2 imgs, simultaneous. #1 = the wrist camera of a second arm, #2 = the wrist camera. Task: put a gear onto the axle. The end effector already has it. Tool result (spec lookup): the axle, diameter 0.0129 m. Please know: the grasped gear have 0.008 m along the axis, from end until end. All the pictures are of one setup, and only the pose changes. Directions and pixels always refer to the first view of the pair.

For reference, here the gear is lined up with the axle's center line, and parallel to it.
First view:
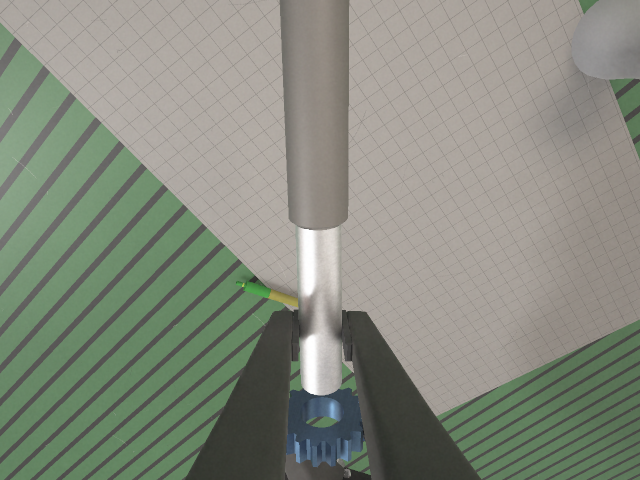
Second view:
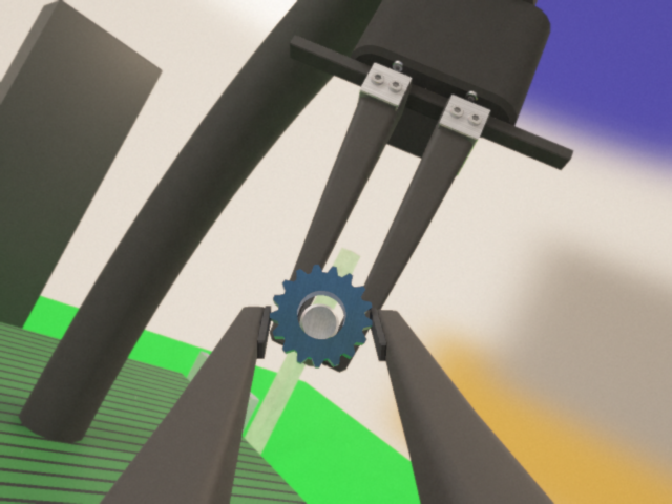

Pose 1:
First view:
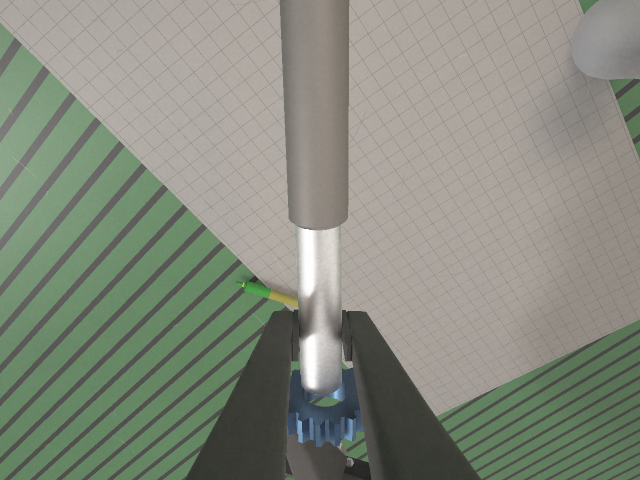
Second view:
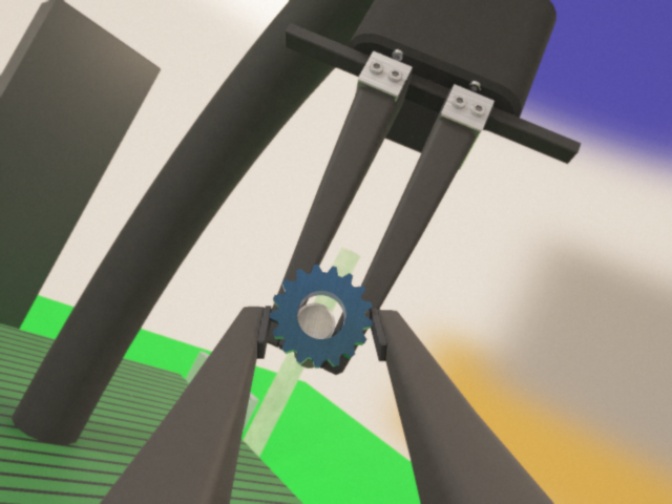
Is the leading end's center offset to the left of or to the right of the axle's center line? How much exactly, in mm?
right, 1.1 mm
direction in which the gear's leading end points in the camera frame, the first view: [-0.02, -0.92, -0.39]
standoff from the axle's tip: 1.3 mm

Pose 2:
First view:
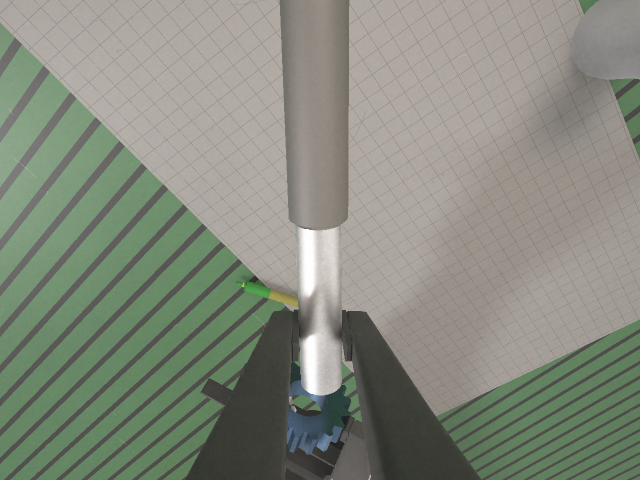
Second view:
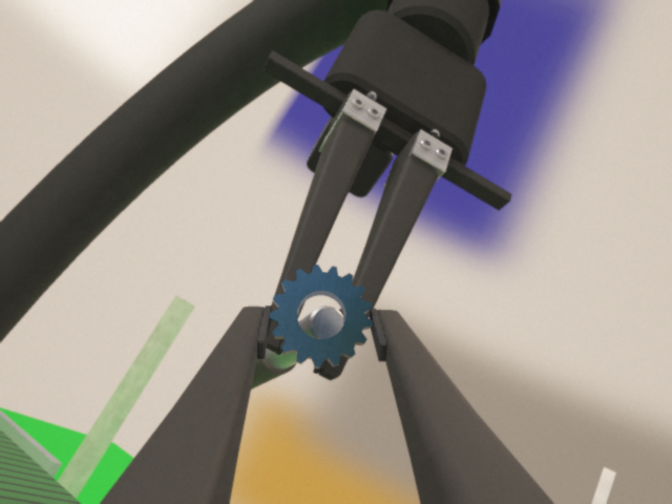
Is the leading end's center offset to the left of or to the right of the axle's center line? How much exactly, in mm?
left, 4.9 mm
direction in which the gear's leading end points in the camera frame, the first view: [0.23, -0.79, -0.57]
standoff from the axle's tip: 6.9 mm

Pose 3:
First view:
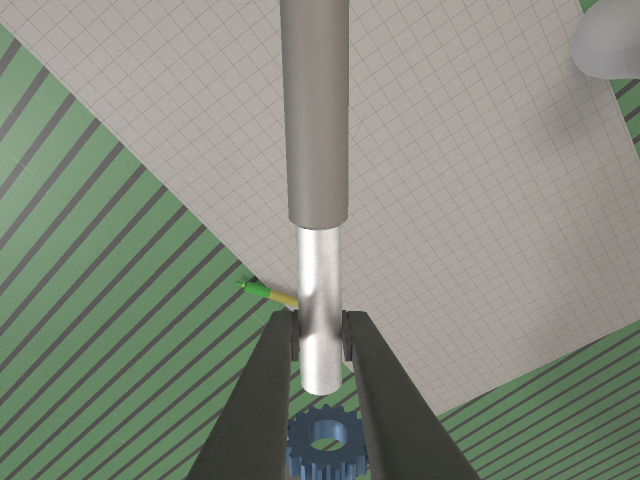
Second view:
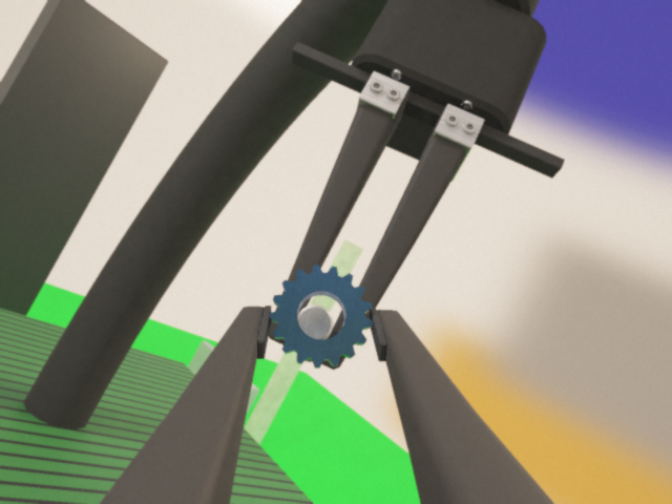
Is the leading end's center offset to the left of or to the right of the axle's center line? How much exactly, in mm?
right, 1.6 mm
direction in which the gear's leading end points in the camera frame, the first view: [-0.02, -0.92, -0.39]
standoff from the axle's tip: 20.8 mm
